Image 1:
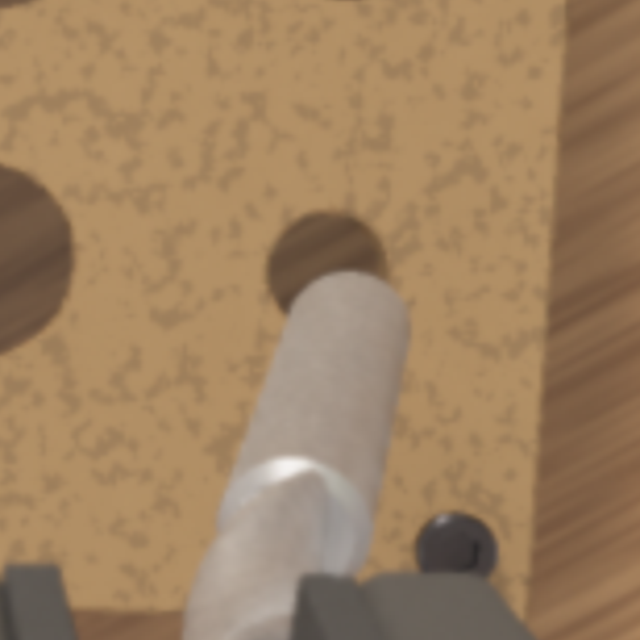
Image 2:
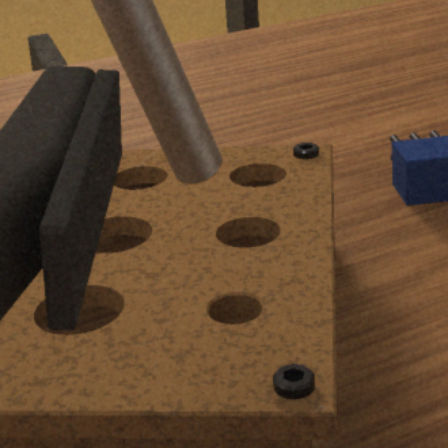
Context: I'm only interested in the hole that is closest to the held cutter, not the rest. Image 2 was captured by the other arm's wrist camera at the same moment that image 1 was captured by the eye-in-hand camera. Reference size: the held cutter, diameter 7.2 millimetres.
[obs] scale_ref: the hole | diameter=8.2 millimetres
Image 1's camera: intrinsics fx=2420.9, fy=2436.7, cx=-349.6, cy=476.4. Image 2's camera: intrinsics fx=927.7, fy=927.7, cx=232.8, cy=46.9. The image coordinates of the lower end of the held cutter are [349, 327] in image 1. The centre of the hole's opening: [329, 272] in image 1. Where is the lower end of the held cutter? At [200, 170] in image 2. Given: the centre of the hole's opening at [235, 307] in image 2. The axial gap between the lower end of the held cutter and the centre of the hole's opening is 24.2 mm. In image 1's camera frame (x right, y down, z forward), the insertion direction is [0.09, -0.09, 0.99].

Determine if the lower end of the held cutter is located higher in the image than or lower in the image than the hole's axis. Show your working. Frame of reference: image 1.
Leading end at [349, 327], hole at [329, 272]
Gap along the axis ≈ 24.2 mm
Pushed straight in, it lands at [282, 316]
Its miss has a component of 43.5 px toward the bottom of the picture
Scale that way ≈ 14.49 px/mm
Offset = 43.5 / 14.49 = 3.0 mm
Answer: Lower
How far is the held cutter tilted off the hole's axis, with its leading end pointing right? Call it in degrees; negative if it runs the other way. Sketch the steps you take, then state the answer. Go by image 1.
Leading end at [349, 327]
30 mm back along its center line: [301, 502]
If it were straight, that would be at [472, 347]
The difference has a component of 157.7 px left
At about 21.2 px/mm, that's 157.7 / 21.2 = 7.4 mm
Its tail end leans asin(7.4 / 30) = 14° that way, so its leading end points right
Answer: 14
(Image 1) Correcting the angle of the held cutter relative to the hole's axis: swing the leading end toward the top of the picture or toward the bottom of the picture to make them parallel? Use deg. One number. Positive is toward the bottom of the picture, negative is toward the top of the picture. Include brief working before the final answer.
Leading end at [349, 327]
30 mm back along its center line: [301, 502]
If it were straight, that would be at [472, 347]
The difference has a component of 158.8 px toward the bottom of the picture
At about 20.81 px/mm, that's 158.8 / 20.81 = 7.6 mm
Its tail end leans asin(7.6 / 30) = 15° that way, so its leading end points toward the top of the picture
Answer: 15
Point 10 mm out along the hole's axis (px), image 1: [357, 274]
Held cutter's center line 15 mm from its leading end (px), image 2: [161, 86]
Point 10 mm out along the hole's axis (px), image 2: [230, 248]
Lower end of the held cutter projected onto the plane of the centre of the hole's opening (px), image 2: [213, 319]
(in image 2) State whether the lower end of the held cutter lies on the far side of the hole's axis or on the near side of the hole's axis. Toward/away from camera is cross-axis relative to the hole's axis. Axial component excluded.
Near side
